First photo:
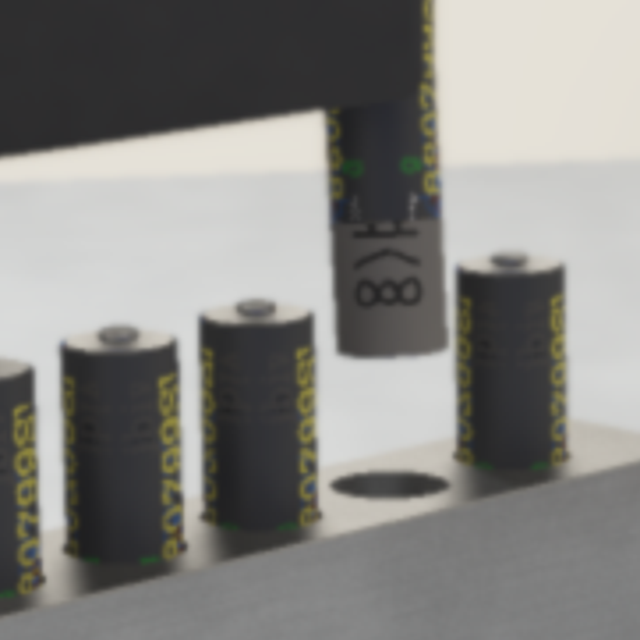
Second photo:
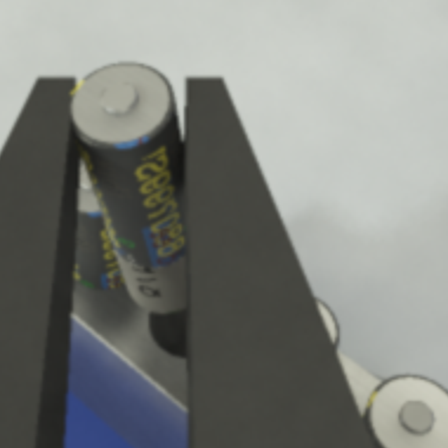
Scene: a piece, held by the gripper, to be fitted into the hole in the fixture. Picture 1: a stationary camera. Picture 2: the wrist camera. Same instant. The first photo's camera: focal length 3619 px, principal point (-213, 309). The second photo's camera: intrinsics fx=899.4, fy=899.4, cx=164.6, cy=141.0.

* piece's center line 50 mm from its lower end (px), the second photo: (120, 102)
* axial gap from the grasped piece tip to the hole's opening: 16.3 mm
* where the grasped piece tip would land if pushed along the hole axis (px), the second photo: (169, 319)
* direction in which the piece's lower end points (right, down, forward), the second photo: [0.12, 0.58, 0.81]

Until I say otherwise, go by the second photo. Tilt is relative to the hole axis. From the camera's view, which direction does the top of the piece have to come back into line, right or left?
Right

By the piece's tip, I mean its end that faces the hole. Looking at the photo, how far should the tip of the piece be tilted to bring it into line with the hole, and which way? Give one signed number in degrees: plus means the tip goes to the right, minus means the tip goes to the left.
-6°
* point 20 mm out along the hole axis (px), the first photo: (386, 330)
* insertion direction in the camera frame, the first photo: [0.05, 0.98, 0.19]
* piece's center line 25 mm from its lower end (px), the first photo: (382, 156)

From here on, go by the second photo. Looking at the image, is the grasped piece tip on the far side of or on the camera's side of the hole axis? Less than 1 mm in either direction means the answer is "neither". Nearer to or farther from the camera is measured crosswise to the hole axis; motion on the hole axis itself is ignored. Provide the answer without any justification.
neither
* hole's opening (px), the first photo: (389, 484)
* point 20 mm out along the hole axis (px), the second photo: (187, 267)

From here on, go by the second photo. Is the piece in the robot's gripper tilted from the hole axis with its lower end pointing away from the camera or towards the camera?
away
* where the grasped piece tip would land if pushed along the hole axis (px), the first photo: (394, 478)
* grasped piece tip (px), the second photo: (167, 276)
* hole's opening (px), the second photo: (188, 320)
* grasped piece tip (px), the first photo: (392, 353)

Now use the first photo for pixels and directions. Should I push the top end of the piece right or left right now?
Right
